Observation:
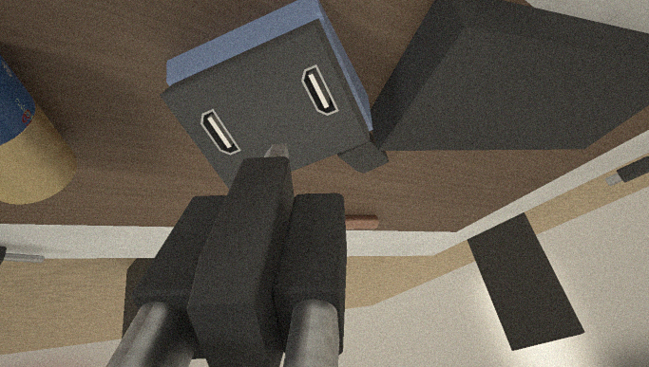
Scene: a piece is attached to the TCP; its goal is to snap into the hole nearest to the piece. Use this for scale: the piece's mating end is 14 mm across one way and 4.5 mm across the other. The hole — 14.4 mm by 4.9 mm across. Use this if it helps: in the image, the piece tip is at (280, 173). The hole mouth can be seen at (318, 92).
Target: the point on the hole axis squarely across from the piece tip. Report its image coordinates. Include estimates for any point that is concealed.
(309, 162)
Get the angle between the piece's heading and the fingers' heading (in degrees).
2.9°
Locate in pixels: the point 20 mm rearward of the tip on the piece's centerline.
(262, 242)
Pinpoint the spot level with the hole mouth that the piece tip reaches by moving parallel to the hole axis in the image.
(298, 100)
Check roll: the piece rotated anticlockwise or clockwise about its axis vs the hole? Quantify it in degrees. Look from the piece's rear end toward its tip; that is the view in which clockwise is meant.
Clockwise, 21.1°
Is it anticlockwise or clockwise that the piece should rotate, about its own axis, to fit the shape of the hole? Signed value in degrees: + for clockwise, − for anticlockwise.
-21.1
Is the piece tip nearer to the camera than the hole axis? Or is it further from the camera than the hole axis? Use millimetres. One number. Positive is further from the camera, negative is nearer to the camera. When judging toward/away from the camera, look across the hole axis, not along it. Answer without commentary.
4
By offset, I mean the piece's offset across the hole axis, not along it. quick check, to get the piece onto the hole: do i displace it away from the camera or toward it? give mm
toward the camera, 4 mm
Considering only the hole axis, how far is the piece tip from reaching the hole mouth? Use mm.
40 mm
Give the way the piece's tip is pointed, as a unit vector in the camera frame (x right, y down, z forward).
[-0.05, -0.49, 0.87]
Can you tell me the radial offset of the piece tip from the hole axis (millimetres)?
7 mm
